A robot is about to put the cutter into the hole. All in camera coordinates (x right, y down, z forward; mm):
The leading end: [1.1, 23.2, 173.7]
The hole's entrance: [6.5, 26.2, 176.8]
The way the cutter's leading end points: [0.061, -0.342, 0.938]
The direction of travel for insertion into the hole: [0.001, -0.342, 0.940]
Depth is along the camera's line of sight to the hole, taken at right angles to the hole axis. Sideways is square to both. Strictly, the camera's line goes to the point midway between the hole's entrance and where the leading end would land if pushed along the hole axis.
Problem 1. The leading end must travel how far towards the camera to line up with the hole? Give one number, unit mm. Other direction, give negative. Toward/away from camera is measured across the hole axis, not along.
-4.1
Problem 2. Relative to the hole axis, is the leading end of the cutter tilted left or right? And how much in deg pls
Right, 3 degrees
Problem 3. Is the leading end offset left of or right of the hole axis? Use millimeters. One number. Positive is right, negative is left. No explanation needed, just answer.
-5.2
